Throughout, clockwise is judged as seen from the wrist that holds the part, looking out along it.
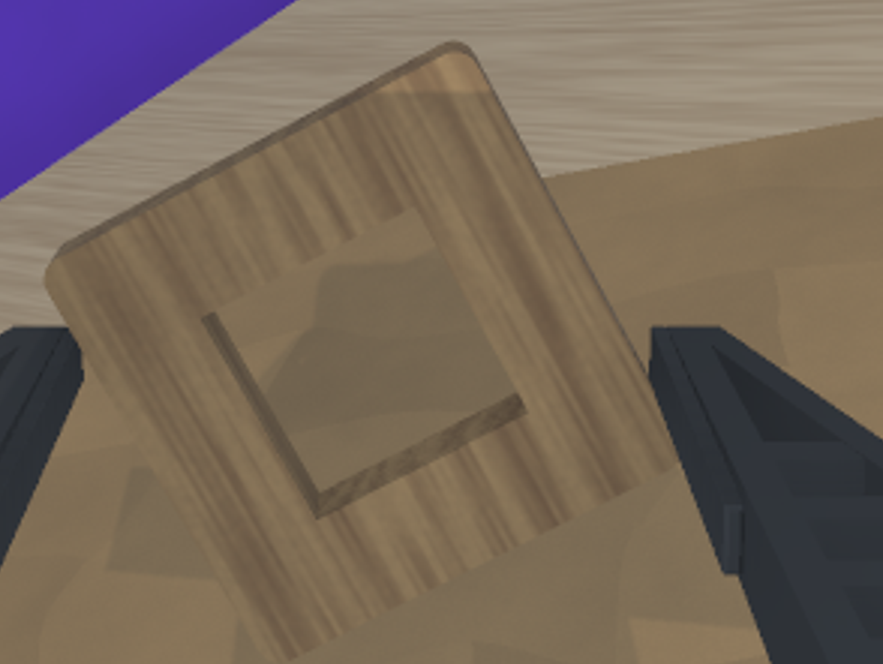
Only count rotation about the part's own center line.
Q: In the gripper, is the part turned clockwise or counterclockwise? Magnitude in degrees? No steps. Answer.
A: counterclockwise, 28°
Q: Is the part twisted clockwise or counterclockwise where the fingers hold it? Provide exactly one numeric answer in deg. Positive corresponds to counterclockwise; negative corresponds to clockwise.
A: 28
